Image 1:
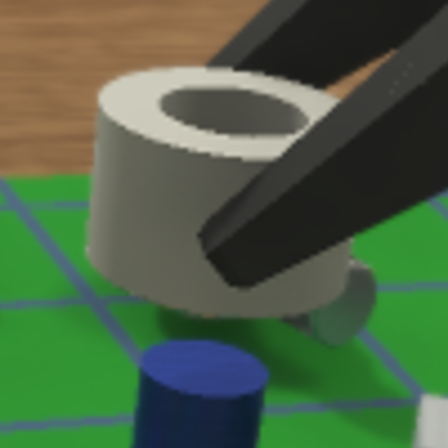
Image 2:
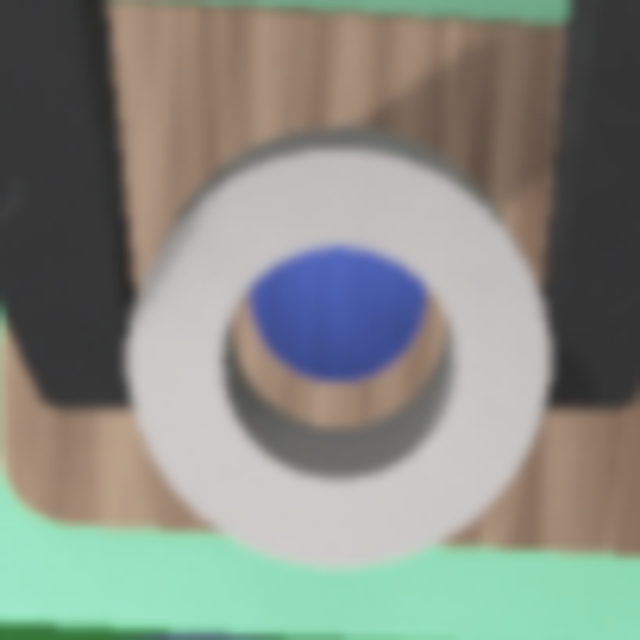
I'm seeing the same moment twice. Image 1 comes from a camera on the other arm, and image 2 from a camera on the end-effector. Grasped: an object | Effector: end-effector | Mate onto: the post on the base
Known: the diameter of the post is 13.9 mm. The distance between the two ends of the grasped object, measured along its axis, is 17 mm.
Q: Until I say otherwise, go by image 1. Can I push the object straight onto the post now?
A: Yes. It's lined up and straight, so push it straight on.
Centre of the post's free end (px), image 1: (204,367)
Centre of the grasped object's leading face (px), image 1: (216,264)
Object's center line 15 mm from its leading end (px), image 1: (231,129)
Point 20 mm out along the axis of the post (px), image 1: (225,193)
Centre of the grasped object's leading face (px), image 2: (338,321)
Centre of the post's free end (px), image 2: (337,294)
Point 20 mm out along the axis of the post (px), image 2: (337,339)
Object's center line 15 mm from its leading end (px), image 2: (338,359)
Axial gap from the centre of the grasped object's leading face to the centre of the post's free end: 12 mm
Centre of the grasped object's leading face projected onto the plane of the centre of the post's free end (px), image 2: (338,295)
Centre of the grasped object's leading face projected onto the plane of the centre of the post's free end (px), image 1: (203,367)
